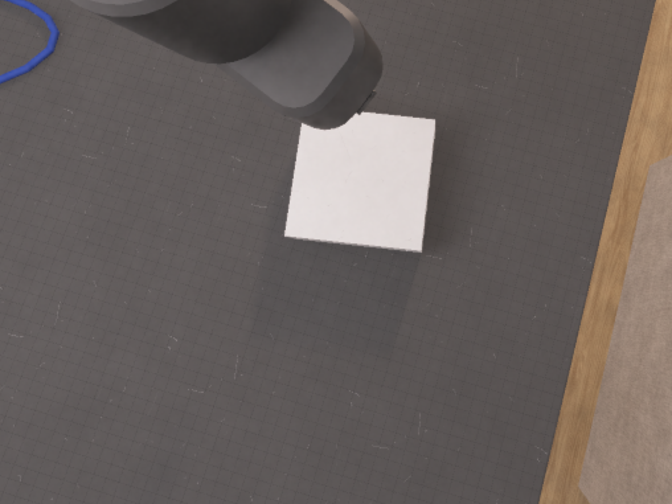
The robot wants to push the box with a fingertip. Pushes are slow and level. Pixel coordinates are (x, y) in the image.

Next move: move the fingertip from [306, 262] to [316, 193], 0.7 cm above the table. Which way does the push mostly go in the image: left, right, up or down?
up

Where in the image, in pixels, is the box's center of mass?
[364, 180]

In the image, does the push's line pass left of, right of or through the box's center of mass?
Left of it

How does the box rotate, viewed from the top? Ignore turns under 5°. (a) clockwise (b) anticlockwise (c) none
a
